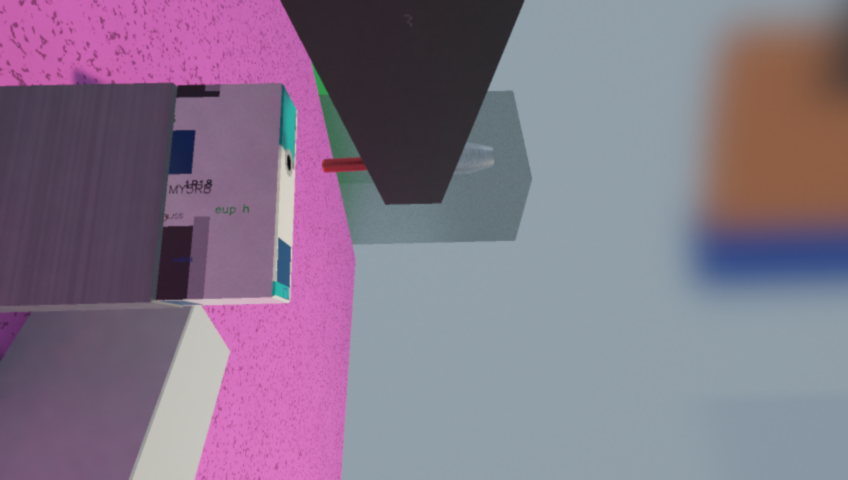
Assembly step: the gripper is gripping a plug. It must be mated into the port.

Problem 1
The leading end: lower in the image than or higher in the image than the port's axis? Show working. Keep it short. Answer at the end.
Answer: Leading end at [322, 166], port at [288, 162]
Gap along the axis ≈ 9.8 mm
Pushed straight in, it lands at [288, 166]
Its miss has a component of 4.0 px toward the bottom of the picture
Scale that way ≈ 3.51 px/mm
Offset = 4.0 / 3.51 = 1.1 mm
=> Lower
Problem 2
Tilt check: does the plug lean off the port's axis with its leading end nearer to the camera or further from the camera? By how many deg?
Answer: 5 degrees nearer
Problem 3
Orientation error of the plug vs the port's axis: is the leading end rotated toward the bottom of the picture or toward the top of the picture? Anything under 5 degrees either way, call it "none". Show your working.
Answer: Leading end at [322, 166]
30 mm back along its center line: [425, 160]
If it were straight, that would be at [426, 163]
The difference has a component of 3.4 px toward the top of the picture
At about 3.47 px/mm, that's 3.4 / 3.47 = 1.0 mm
Its tail end leans asin(1.0 / 30) = 2° that way, so its leading end points toward the bottom of the picture
=> none
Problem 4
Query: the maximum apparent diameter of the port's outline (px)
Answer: 16
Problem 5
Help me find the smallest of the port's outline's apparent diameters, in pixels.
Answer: 4
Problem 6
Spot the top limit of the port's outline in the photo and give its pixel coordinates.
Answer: [288, 154]
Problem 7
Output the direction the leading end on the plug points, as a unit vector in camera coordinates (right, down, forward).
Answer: [-0.99, 0.07, -0.10]
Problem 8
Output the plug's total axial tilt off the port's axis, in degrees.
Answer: 5
